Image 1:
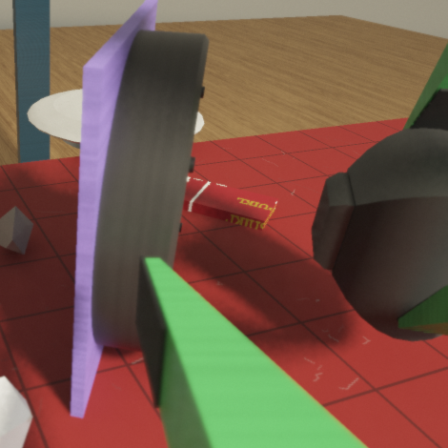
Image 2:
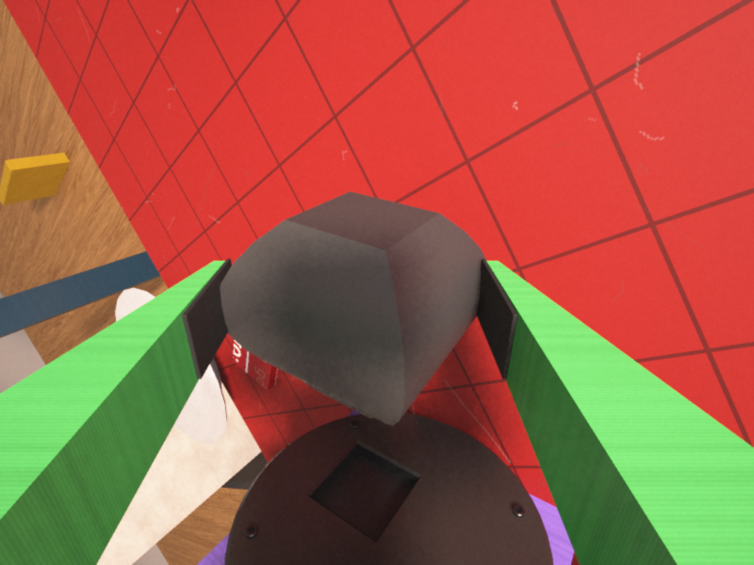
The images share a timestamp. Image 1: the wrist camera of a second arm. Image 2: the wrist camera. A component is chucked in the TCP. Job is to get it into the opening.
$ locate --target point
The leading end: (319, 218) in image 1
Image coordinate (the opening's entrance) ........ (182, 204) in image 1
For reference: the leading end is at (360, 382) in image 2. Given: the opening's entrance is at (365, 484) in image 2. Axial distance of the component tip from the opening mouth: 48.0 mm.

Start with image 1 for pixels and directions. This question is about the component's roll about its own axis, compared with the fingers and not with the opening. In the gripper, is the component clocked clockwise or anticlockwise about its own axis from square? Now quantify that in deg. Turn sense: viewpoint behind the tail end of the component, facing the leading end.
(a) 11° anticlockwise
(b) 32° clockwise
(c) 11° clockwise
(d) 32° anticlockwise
b
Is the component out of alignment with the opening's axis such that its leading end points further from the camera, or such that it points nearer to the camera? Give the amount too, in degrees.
Further, 4°
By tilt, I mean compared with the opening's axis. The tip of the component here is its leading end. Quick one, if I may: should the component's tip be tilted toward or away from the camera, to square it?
Toward
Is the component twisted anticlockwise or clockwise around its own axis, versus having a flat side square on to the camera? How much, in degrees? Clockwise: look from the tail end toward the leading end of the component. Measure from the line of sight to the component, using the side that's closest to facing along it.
Anticlockwise, 28°
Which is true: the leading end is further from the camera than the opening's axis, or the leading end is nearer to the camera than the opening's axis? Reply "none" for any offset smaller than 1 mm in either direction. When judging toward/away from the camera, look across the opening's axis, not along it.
none
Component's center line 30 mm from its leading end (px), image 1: (414, 230)
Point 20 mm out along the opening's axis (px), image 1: (237, 211)
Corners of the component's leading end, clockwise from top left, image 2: (313, 388), (352, 352), (406, 376), (371, 418)
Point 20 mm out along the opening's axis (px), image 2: (364, 445)
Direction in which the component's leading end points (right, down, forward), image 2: [-0.04, 0.86, 0.50]
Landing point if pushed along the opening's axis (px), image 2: (363, 486)
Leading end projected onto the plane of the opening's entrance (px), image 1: (183, 201)
